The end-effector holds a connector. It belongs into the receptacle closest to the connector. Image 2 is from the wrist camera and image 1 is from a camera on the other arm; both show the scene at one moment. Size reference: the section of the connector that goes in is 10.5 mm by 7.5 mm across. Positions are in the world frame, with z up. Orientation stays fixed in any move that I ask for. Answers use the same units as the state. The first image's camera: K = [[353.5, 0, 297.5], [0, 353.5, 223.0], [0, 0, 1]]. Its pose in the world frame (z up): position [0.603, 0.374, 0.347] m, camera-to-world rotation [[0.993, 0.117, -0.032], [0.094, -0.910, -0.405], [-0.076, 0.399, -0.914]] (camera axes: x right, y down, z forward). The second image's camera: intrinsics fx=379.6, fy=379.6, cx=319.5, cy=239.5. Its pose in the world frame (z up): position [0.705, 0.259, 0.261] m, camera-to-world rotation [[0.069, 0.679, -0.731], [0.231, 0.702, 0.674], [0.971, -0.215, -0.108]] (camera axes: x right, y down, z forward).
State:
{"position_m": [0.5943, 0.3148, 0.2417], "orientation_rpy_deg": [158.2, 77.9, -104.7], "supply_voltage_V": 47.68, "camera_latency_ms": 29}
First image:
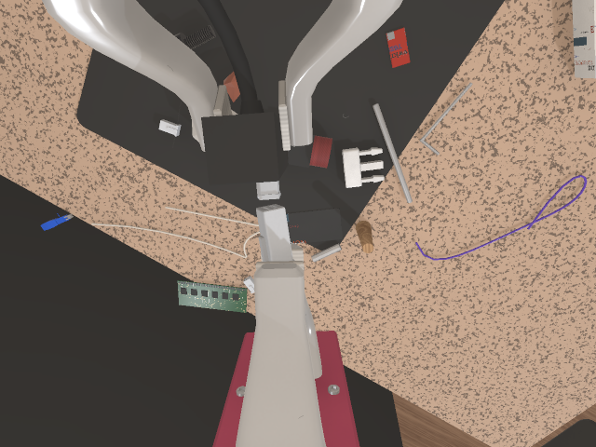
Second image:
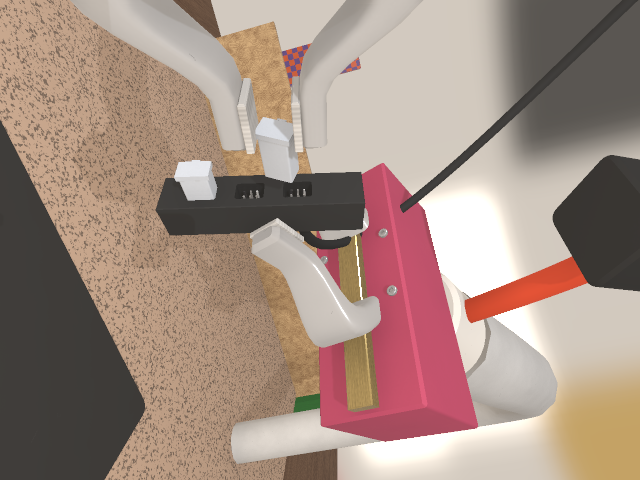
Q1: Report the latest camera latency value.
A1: 29 ms
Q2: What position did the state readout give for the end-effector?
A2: [0.5943, 0.3148, 0.2417]
